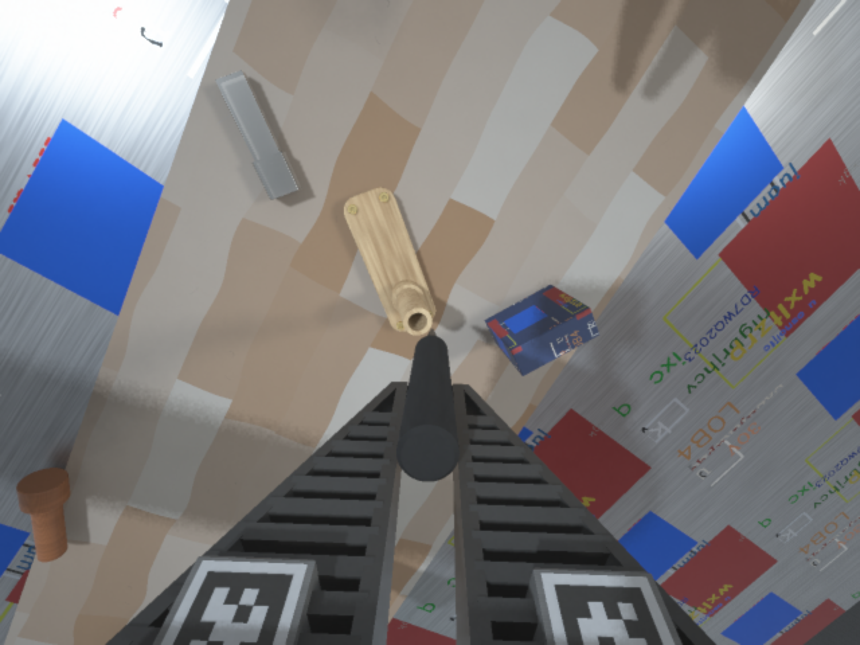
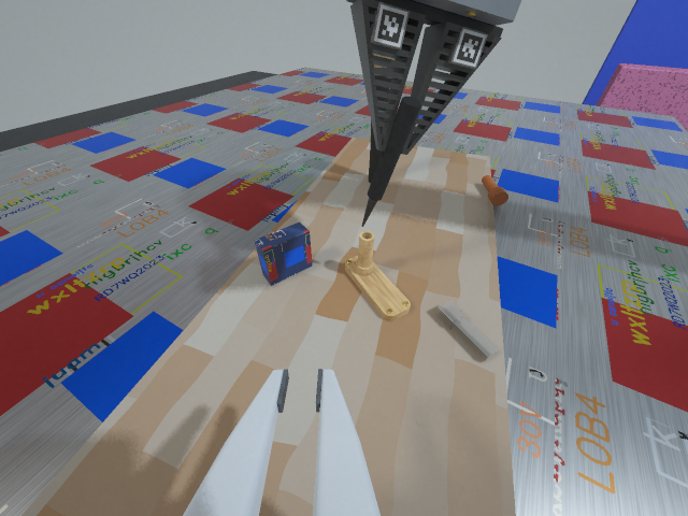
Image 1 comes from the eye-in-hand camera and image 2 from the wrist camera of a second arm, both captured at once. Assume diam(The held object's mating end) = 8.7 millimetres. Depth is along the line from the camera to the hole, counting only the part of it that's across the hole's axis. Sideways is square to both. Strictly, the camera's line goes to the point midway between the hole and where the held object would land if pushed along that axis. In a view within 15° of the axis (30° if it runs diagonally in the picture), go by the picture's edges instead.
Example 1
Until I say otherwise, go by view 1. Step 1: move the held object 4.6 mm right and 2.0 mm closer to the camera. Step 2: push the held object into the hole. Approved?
Not yet. That move goes the wrong way. Swing the held object's rear end 6° right and 13° farther from the camera, pivoting on its tip. Move the held object 4.6 mm left and 2.0 mm closer to the camera. Then slide it straight in.
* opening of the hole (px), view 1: (417, 321)
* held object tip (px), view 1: (432, 330)
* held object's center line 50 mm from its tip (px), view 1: (430, 363)
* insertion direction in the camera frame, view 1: [-0.18, -0.36, 0.92]
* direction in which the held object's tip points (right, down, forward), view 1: [0.01, -0.21, 0.98]
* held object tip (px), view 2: (362, 226)
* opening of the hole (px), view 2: (367, 235)
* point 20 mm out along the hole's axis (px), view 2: (368, 217)
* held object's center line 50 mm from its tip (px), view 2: (380, 180)
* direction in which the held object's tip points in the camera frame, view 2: [-0.23, 0.62, 0.75]
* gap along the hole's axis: 11.5 mm
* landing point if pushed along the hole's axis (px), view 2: (361, 236)
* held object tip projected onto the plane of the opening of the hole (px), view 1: (427, 321)
